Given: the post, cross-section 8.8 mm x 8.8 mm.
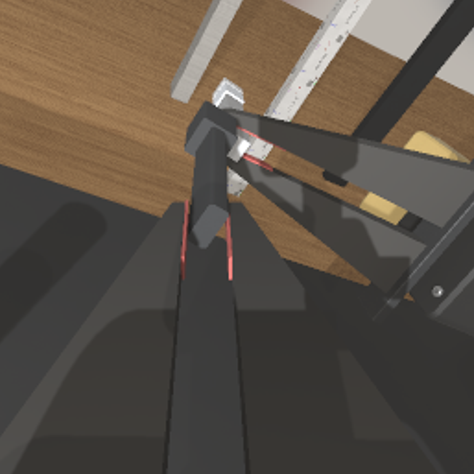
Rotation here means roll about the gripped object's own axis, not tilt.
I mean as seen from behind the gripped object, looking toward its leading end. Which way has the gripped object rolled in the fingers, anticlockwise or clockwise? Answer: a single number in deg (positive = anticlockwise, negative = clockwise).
-32
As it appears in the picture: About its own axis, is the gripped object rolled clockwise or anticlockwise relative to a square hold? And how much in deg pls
32° clockwise
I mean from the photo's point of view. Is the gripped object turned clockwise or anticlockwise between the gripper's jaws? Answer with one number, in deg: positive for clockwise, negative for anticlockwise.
32
